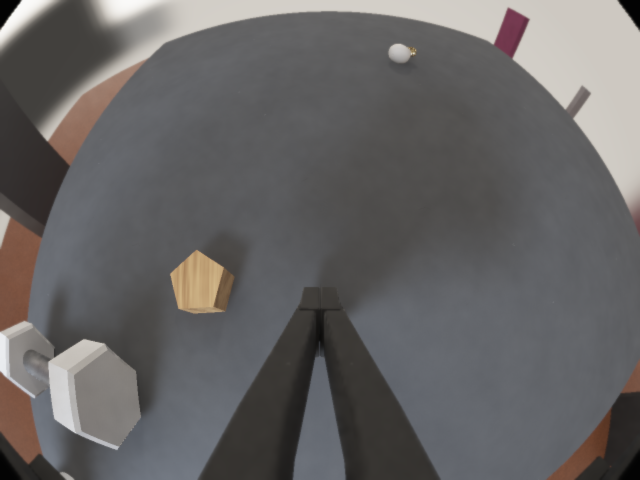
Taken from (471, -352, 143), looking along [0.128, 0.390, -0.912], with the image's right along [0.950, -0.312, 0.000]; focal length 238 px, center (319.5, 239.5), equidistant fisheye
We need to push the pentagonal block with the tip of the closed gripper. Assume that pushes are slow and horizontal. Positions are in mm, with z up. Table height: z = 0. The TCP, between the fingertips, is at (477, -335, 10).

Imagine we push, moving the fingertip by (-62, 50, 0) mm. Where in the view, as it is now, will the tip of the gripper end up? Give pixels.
(203, 259)

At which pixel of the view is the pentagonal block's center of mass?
(202, 284)

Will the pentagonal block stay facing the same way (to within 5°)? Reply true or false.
false

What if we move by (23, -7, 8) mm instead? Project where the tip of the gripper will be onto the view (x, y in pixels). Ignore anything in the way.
(365, 305)
